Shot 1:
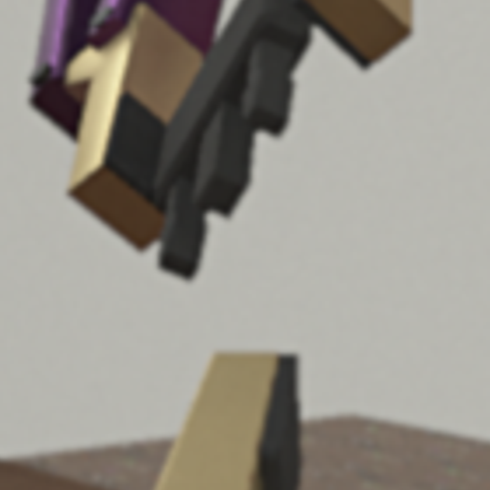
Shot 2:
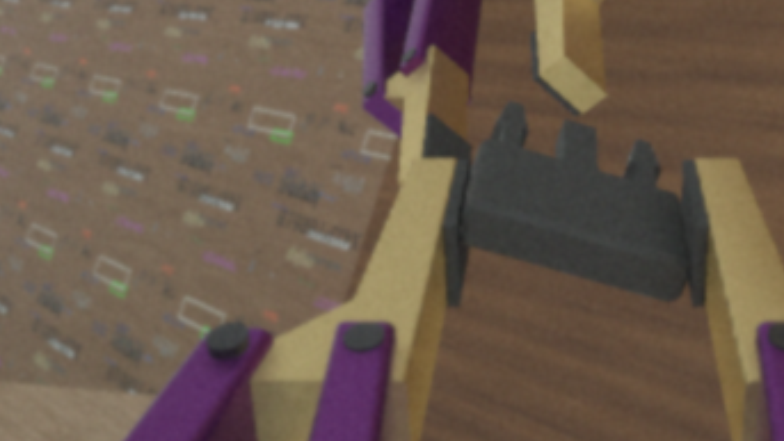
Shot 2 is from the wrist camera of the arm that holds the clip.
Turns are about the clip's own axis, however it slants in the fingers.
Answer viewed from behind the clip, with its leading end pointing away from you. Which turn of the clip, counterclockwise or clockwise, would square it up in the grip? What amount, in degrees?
Counterclockwise, 18°

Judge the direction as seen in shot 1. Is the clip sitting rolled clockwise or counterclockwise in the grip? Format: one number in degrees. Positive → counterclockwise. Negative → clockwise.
18
